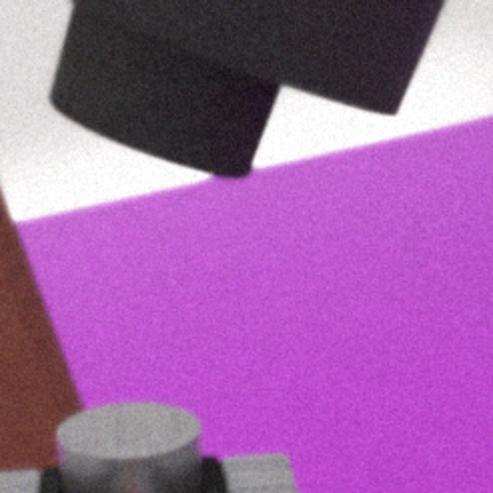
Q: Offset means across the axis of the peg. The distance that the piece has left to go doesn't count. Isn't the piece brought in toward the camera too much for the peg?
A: Yes

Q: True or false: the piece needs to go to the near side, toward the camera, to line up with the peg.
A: False

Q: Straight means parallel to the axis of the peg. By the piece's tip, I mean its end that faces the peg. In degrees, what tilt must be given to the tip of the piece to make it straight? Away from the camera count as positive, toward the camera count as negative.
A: -2°

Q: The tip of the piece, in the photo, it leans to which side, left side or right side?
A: left

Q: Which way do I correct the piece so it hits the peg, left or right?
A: left

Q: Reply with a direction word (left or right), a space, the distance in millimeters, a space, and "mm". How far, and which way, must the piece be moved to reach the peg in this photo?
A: left 4 mm

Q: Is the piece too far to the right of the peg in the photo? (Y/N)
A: Y
